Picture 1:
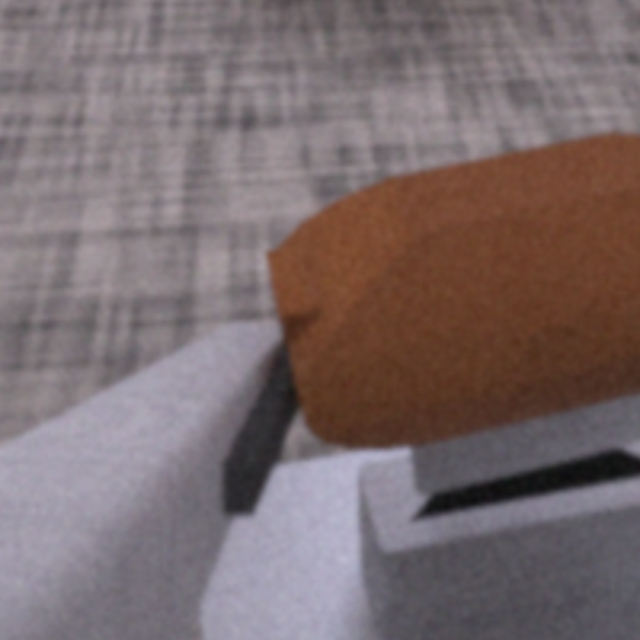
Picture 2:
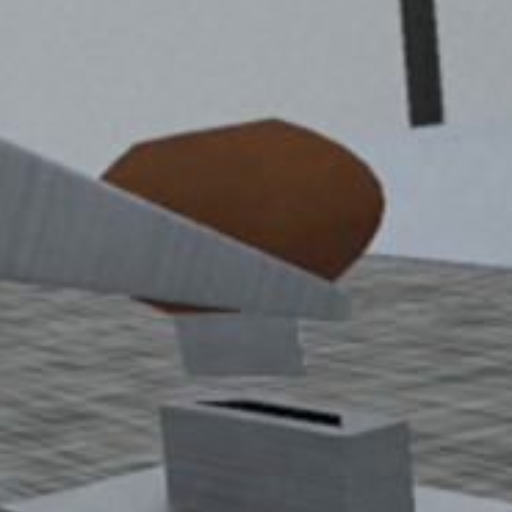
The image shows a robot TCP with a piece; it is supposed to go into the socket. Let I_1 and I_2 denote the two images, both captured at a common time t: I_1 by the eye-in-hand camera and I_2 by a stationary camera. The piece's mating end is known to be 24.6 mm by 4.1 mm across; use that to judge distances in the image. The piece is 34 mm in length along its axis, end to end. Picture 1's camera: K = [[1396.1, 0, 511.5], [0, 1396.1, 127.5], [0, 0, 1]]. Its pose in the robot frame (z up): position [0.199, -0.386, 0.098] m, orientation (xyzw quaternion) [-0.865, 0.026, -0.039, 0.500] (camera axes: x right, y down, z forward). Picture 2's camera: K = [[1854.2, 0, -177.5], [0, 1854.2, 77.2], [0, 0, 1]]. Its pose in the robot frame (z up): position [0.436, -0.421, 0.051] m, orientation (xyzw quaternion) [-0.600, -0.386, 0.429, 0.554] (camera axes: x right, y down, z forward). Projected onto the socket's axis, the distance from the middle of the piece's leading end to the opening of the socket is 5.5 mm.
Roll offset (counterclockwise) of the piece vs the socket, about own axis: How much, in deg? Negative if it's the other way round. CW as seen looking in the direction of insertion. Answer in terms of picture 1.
-1
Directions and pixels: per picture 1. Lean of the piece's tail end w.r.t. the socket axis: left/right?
left
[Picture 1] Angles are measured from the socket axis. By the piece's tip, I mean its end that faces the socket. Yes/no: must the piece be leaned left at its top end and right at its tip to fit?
no
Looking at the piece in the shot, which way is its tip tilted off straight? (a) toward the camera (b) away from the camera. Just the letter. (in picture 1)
b
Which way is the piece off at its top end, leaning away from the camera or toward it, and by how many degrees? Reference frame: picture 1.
Toward the camera, 6°
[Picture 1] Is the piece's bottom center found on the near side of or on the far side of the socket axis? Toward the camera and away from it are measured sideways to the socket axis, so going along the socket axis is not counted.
near side
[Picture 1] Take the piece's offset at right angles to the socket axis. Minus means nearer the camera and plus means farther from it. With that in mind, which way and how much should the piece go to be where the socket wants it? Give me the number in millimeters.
+3 mm
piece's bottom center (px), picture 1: [532, 453]
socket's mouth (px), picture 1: [538, 475]
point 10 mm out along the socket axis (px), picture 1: [543, 401]
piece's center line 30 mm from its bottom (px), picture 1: [519, 219]
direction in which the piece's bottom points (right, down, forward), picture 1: [0.05, 0.81, 0.58]
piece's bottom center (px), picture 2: [254, 372]
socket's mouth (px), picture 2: [278, 410]
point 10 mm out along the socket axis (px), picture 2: [272, 339]
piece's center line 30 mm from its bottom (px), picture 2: [209, 160]
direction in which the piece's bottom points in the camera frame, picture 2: [0.20, 0.98, -0.04]
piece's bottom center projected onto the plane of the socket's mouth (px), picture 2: [258, 412]
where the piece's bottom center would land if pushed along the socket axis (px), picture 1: [529, 493]
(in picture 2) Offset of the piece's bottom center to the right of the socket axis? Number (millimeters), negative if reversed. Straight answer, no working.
-3
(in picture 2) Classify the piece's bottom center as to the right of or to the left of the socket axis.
left
